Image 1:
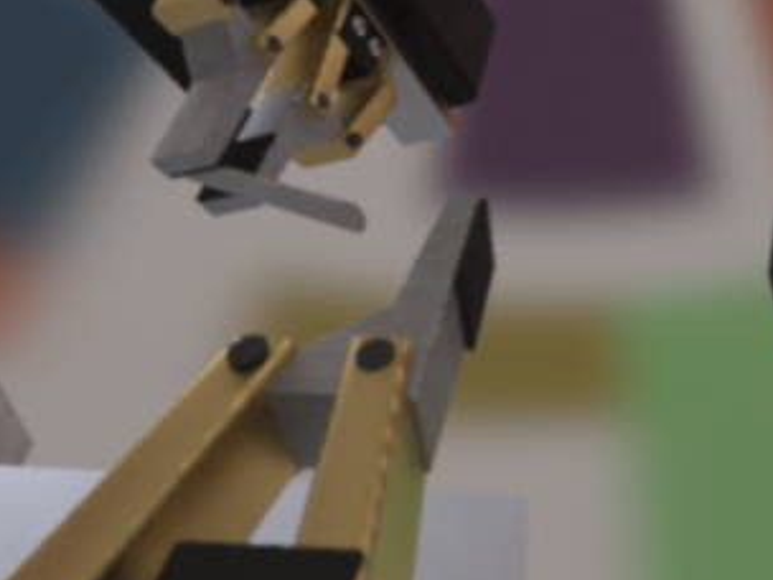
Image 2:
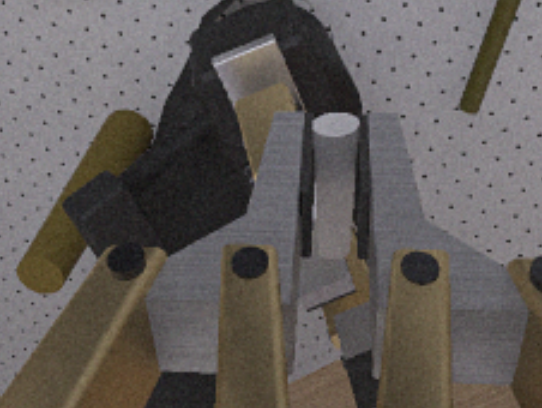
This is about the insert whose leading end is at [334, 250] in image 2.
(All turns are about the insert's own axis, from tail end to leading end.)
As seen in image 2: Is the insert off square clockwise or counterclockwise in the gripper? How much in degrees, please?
6.6 degrees counterclockwise
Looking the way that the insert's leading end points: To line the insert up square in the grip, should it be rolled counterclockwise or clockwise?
clockwise
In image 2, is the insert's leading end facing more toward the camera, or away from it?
away
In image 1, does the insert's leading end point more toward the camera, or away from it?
toward
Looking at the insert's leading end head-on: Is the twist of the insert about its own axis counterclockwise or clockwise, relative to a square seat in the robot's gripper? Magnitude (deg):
6.6 degrees clockwise
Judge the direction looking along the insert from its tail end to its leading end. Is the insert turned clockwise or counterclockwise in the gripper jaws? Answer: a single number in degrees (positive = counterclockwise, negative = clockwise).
6.6
